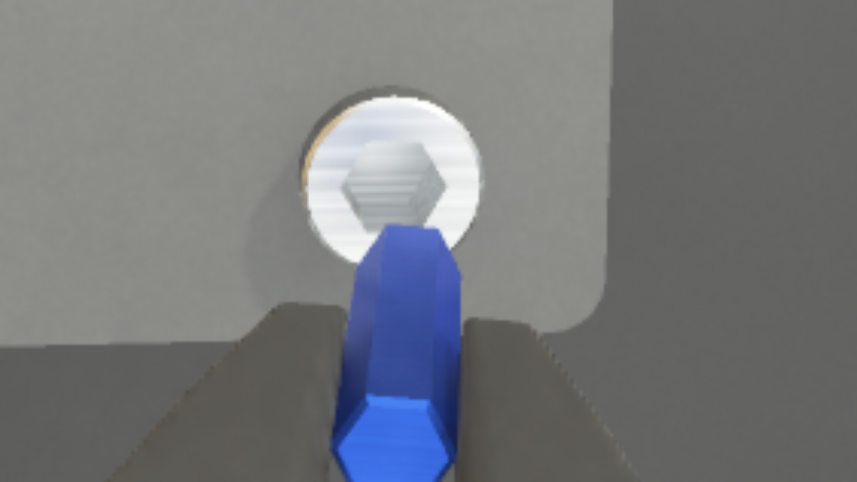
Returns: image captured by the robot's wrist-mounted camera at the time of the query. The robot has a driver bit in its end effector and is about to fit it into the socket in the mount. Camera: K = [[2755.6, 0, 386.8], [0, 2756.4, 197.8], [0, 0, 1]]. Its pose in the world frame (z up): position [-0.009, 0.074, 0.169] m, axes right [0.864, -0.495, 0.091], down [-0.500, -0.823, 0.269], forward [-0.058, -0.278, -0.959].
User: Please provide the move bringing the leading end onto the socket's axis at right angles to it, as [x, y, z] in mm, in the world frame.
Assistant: [1.3, 2.4, 0.0]
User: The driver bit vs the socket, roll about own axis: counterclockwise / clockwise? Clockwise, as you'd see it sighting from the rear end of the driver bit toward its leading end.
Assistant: clockwise
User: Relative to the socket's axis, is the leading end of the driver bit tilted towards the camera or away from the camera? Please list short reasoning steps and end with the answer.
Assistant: Leading end at (409, 268)
30 mm back along its center line: (397, 399)
If it were straight, that would be at (459, 416)
The difference has a component of 34.4 px towards the camera
At about 15.84 px/mm, that's 34.4 / 15.84 = 2.2 mm
Its rear end leans asin(2.2 / 30) = 4° that way, so its leading end points away from the camera
So: away
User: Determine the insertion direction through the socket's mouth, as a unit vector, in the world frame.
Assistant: [0.00, 0.00, -1.00]
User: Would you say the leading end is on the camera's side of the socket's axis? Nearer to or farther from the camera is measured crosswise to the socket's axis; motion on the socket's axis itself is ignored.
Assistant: no
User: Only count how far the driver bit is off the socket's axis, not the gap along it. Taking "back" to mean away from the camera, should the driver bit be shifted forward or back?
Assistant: forward
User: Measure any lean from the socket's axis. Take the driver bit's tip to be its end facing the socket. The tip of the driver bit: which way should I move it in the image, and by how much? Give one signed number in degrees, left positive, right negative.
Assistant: 6°
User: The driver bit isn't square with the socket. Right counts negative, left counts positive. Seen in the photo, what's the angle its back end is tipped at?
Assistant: 6°
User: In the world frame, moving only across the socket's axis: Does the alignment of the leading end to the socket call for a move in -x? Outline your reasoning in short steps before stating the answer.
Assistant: Move right ≈ 0.8 mm, along [0.98, -0.20, 0.00]
Move away from the camera ≈ -2.6 mm, along [-0.20, -0.98, 0.00]
x: 0.8 × 0.98 + -2.6 × -0.2 = 1.3 mm
So: no
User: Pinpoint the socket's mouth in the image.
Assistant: (393, 187)
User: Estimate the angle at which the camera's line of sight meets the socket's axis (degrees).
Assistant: 16 deg
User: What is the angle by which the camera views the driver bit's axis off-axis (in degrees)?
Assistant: 15 deg
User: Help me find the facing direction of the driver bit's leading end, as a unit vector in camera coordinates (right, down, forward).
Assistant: [0.03, -0.23, 0.97]
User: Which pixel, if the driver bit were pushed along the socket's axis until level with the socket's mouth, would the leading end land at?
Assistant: (394, 223)
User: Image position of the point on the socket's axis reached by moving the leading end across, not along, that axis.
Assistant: (408, 230)
